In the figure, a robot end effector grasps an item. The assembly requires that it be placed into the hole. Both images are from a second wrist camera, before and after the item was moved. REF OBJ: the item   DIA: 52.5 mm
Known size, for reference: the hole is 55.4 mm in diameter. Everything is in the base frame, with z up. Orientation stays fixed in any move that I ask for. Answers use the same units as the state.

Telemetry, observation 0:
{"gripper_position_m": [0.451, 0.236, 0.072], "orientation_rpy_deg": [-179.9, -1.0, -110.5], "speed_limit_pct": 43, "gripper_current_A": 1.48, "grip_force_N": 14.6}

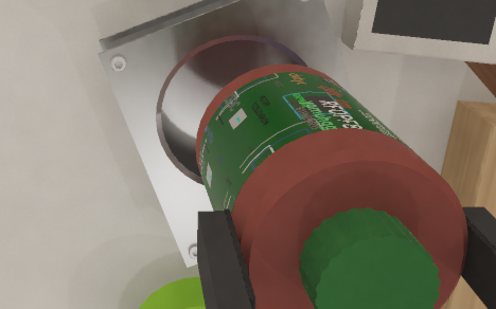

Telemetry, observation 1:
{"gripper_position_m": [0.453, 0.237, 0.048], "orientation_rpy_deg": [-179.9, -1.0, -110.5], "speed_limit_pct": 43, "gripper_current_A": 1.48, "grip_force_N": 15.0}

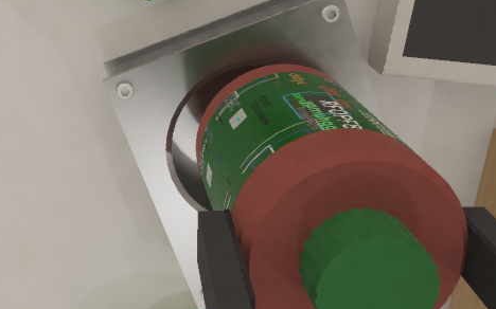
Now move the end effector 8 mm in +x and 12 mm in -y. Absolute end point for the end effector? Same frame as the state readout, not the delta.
[0.461, 0.225, 0.048]
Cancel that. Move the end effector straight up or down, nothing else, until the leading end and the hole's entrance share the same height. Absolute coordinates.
[0.453, 0.237, 0.043]
